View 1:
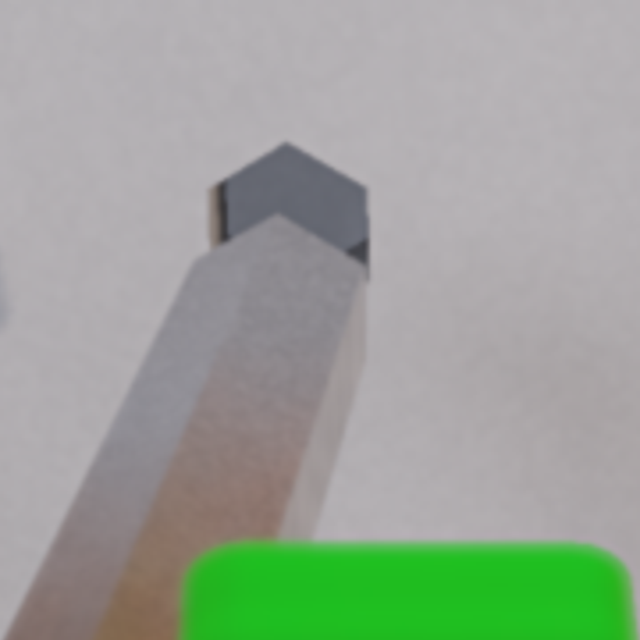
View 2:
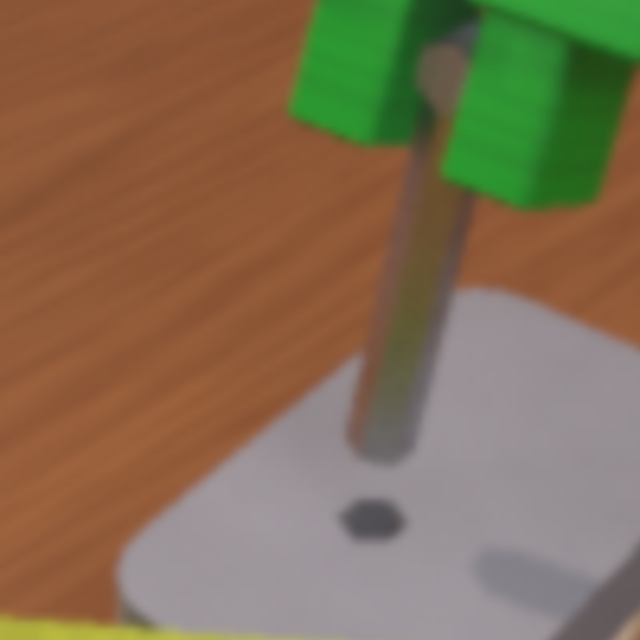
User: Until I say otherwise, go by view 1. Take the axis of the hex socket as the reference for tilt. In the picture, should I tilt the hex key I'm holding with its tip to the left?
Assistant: Yes
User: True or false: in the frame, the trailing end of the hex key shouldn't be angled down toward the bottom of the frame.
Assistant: True
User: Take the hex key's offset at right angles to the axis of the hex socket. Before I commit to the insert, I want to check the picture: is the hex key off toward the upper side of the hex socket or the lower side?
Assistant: It's off toward the lower side in the picture.
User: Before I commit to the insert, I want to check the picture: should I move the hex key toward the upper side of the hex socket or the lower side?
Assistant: Move it toward the upper side in the picture.
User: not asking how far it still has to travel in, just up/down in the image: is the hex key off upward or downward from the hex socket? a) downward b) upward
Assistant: a
